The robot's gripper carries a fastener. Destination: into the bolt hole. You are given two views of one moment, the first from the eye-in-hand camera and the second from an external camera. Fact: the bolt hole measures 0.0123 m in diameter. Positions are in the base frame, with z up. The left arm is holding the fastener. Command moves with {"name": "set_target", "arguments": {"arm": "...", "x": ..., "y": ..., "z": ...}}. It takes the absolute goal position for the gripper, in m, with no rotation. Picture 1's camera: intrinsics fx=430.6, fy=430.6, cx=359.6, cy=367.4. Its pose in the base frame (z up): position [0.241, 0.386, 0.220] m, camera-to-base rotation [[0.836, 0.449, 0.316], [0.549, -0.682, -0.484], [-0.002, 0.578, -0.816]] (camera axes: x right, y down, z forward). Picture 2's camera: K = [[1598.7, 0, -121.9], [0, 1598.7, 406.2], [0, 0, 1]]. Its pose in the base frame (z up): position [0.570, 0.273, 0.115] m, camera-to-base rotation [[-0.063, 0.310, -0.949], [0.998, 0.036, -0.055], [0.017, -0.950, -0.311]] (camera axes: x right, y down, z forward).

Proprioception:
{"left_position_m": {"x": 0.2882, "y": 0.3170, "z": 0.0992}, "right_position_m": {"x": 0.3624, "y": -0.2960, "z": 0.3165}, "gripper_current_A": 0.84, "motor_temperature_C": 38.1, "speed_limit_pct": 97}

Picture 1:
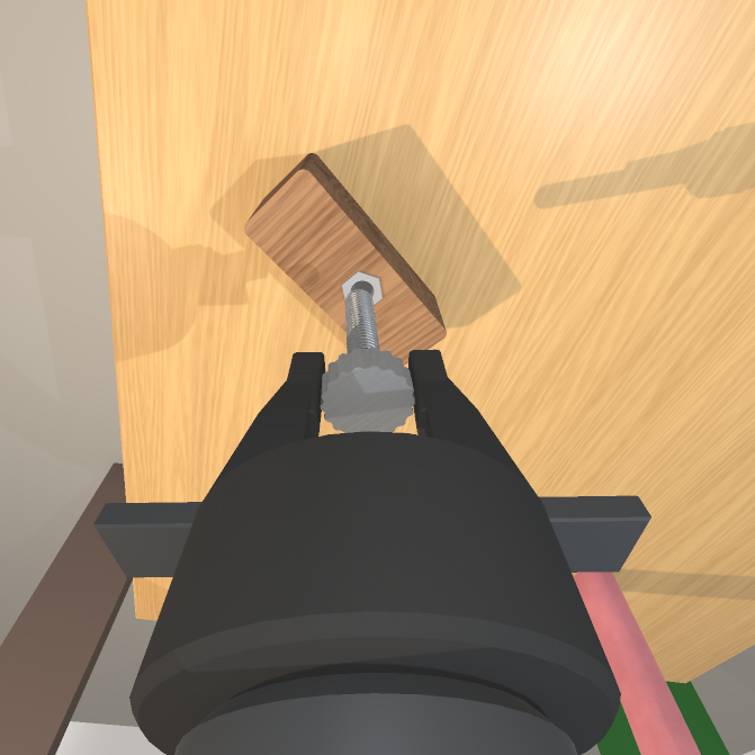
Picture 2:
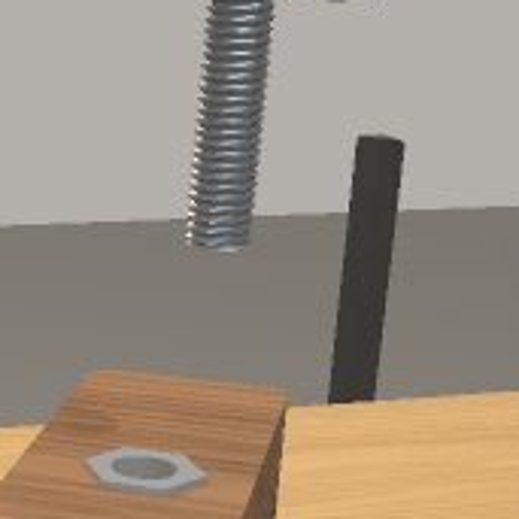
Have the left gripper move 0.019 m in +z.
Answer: {"name": "set_target", "arguments": {"arm": "left", "x": 0.2882, "y": 0.3170, "z": 0.1182}}
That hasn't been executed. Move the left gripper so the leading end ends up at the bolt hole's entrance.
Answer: {"name": "set_target", "arguments": {"arm": "left", "x": 0.2974, "y": 0.3059, "z": 0.0596}}
